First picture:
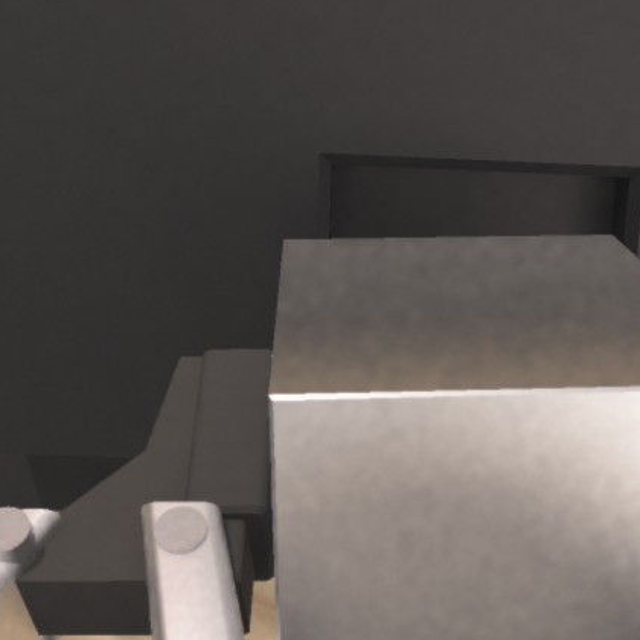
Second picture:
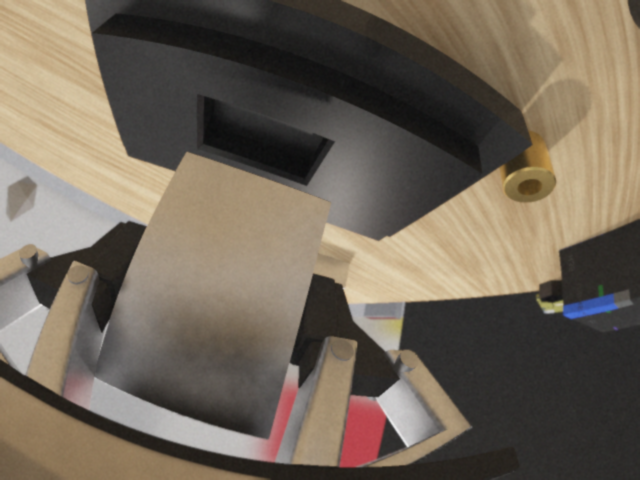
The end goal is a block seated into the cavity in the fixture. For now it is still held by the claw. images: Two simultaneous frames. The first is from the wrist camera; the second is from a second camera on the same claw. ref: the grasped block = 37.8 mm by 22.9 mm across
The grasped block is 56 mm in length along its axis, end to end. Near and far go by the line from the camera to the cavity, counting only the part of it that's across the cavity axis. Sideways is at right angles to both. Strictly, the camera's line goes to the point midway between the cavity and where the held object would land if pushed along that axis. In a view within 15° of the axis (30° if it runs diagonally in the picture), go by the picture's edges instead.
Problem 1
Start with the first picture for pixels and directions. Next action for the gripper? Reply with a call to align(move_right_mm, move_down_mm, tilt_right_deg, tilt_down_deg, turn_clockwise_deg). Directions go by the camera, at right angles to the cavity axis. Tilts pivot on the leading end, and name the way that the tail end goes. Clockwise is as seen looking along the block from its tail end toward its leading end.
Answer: align(5.1, -3.6, -2, 0, 3)
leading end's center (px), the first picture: [448, 332]
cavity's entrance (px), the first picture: [476, 264]
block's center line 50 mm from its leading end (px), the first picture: [513, 503]
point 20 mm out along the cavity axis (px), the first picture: [491, 301]
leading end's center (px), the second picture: [253, 197]
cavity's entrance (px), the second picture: [257, 143]
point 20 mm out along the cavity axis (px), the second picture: [236, 196]
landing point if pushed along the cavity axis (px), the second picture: [274, 141]
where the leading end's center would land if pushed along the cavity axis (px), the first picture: [437, 291]
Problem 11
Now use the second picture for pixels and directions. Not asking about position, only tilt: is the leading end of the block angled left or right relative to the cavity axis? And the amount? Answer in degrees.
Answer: right, 2 degrees
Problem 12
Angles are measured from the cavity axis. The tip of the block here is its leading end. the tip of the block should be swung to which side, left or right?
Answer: left
